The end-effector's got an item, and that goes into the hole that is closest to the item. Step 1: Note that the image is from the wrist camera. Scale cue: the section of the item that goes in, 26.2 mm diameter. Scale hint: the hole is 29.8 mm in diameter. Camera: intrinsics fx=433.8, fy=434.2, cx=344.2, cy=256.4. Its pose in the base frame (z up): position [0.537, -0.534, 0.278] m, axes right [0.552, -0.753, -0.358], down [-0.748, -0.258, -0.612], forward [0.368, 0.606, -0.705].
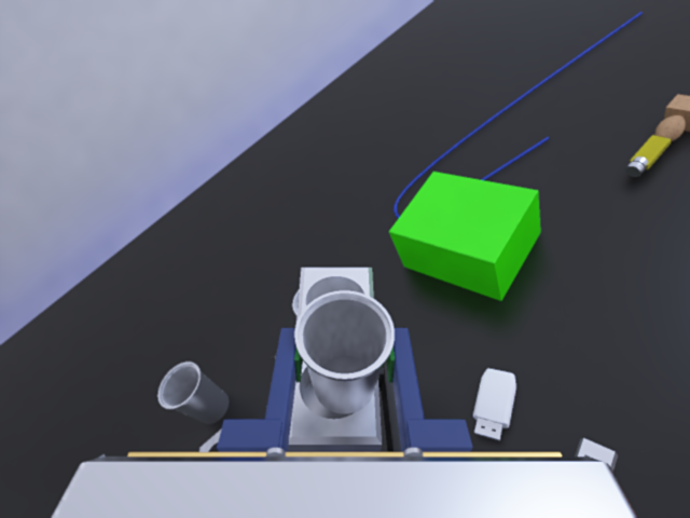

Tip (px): [344, 383]
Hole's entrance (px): [334, 384]
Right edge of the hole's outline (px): [369, 383]
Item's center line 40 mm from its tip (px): [344, 336]
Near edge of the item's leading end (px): [345, 414]
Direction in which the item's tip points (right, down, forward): [0.00, 0.64, 0.77]
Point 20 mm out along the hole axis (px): [333, 361]
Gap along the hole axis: 0.7 mm
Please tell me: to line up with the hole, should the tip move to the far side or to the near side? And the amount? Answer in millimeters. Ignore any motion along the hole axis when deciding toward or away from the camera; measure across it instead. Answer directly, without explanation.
0.0 mm
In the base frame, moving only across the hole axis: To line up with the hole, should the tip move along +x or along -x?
-x
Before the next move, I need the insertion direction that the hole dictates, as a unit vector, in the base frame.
[-0.23, 0.28, -0.93]
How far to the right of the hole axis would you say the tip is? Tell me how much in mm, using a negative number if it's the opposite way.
4.3
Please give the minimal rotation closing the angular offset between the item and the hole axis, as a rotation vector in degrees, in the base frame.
[-1, 2, 1]
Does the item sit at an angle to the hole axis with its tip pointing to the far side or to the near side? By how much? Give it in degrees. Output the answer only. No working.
Far side, 2.6°
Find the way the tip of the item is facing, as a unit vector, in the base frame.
[-0.19, 0.30, -0.93]
